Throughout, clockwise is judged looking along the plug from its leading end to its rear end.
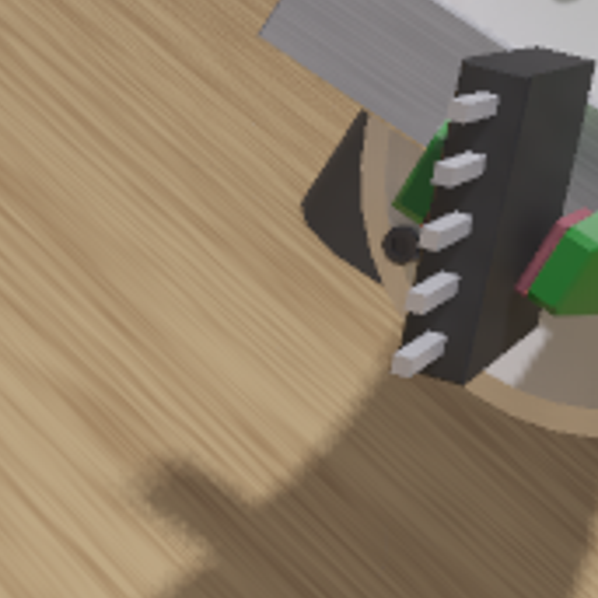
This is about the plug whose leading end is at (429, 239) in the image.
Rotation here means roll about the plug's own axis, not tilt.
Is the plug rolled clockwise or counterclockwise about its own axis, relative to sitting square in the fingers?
counterclockwise
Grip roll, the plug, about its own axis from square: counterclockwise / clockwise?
counterclockwise
